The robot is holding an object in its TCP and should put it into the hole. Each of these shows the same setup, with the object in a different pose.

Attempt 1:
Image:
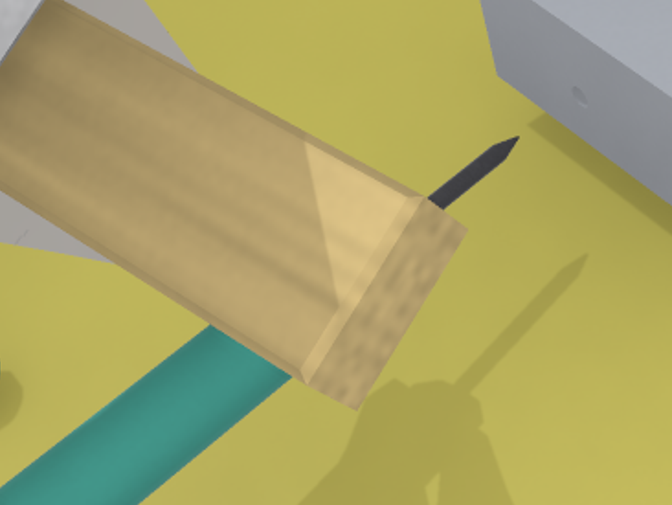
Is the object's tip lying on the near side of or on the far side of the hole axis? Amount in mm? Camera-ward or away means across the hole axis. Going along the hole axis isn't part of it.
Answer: 1 mm to the near side
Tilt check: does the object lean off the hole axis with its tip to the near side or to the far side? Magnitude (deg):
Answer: 11° to the far side
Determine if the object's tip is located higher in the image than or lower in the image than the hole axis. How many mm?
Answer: 0 mm
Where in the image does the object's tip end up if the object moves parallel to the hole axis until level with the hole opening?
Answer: (583, 93)

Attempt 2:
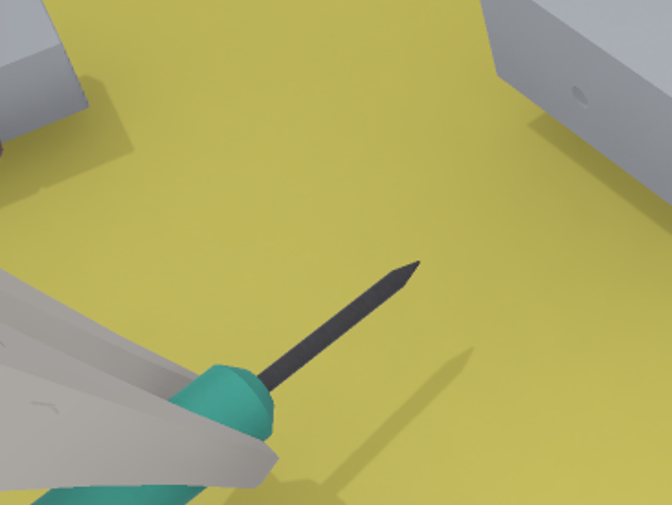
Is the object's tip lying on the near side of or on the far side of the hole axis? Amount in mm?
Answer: 0 mm
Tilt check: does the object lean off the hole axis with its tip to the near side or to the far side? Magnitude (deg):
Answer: 9° to the far side
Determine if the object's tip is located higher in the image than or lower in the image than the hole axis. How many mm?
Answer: 5 mm lower
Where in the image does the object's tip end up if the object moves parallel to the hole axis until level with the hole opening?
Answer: (605, 133)

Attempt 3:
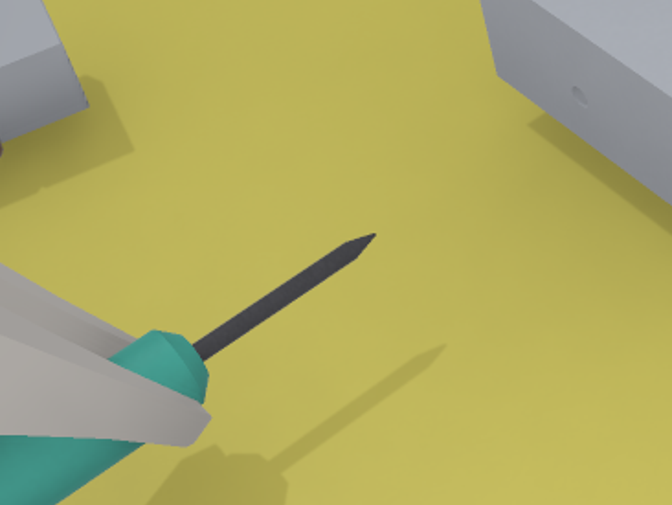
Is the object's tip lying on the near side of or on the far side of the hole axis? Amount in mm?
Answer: 0 mm
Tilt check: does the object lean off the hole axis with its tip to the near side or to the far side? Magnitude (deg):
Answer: 0°
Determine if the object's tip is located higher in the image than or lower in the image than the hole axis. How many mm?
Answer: 0 mm
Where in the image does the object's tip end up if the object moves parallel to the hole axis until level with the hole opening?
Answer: (579, 96)

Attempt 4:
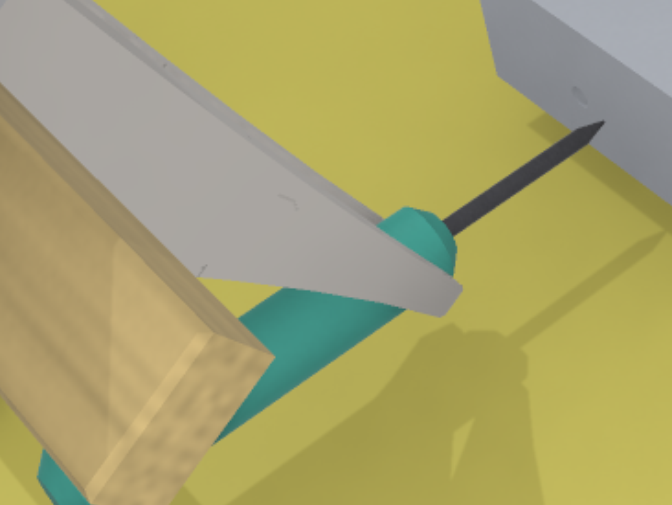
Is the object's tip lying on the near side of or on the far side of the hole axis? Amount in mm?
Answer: 4 mm to the near side
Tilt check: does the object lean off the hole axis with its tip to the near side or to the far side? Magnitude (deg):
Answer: 0°
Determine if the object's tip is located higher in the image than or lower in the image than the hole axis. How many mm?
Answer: 4 mm lower
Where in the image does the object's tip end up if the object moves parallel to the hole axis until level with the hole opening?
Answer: (609, 118)

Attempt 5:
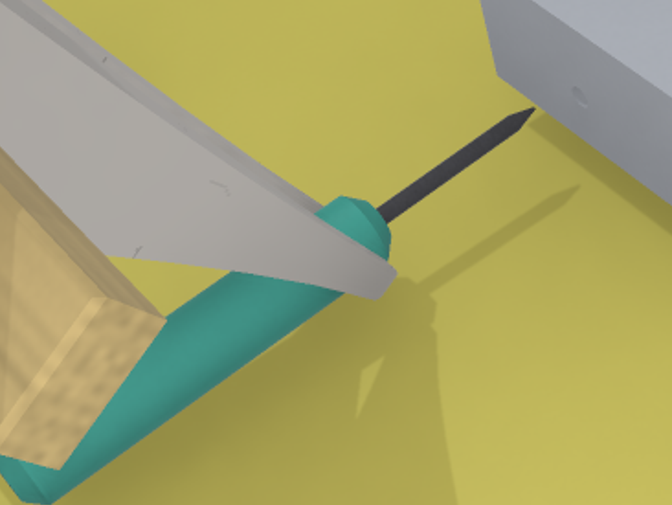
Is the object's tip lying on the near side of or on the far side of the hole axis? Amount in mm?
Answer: 7 mm to the far side
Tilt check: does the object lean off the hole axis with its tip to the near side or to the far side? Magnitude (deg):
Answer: 2° to the near side
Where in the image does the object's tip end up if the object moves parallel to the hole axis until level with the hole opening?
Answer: (551, 97)
